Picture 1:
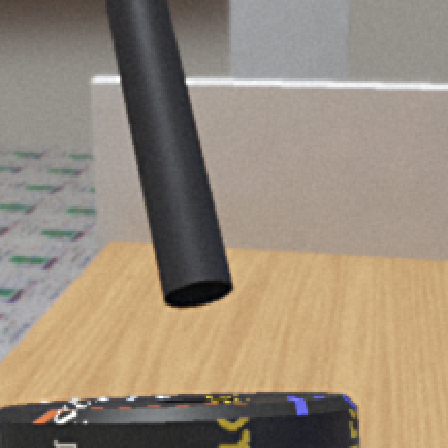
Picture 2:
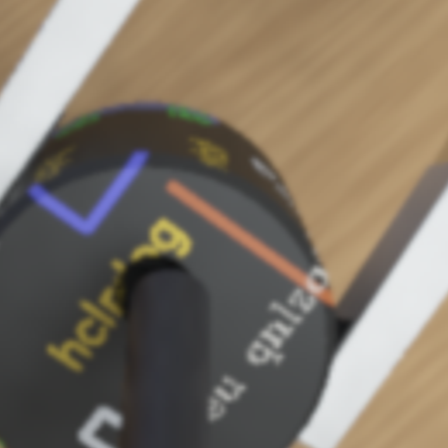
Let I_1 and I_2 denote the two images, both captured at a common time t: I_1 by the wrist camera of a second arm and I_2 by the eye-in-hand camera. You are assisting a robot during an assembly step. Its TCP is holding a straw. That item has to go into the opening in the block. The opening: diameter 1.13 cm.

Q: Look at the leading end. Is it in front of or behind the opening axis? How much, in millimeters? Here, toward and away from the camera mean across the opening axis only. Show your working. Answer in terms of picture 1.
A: Picture 1: leading end at [198, 294], opening at [197, 400]
Picture 2: leading end at [170, 302], opening at [154, 293]
Let g be the gap along the axis, d the offset away from picture 1's camera, and s the offset to the right in picture 1
s ≈ 0.7 mm
In picture 1 it looks 14.4 mm out along the axis: 1.0 g + 0.04 d = 14.4
In picture 2 it looks 1.2 mm out along the axis: 0.32 g + 0.74 d - 0.59 s = 1.2
Solving: g = 14.6 mm, d = -4.1 mm
Final answer: in front, 4.1 mm
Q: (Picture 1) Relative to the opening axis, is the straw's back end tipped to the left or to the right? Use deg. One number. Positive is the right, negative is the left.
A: -9
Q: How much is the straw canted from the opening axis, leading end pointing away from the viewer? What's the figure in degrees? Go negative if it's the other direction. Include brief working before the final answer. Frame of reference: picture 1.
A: If it were straight, the straw would be seen about 94° from end-on
It's seen about 110° from end-on
Its back end leans 110 - 94 = 16° away from the viewer, so its leading end points toward the viewer
Final answer: -16
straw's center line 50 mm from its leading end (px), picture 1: [136, 6]
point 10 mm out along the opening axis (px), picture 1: [194, 329]
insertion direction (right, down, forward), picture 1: [0.04, 0.99, -0.13]
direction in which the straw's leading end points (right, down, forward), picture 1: [0.19, 0.90, -0.40]
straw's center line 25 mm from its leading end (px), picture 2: [163, 444]
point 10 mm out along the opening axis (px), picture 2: [155, 317]
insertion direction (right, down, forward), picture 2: [0.04, -0.31, 0.95]
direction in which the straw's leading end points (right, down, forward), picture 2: [0.08, -0.59, 0.80]
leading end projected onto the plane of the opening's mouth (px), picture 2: [169, 267]
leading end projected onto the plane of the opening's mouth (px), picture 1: [203, 401]
